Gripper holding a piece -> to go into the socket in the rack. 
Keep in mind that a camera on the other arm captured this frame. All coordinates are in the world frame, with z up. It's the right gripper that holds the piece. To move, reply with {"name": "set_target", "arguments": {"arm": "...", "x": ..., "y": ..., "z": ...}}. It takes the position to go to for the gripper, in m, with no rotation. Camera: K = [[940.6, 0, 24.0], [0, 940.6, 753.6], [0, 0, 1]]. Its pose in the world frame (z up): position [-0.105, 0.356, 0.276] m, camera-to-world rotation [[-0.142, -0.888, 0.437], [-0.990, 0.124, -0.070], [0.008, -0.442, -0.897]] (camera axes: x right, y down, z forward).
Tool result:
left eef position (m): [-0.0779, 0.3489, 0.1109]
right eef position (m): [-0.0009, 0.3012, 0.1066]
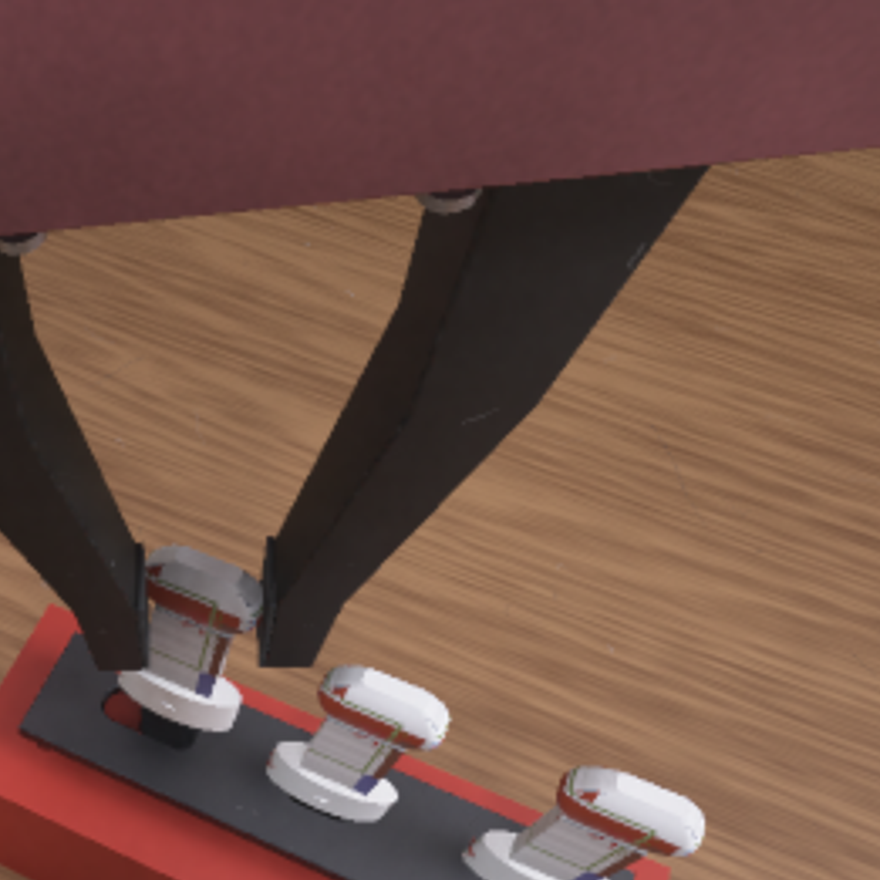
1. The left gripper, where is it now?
[-0.0779, 0.3489, 0.1109]
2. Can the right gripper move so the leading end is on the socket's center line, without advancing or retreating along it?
{"name": "set_target", "arguments": {"arm": "right", "x": 0.0064, "y": 0.3073, "z": 0.1066}}
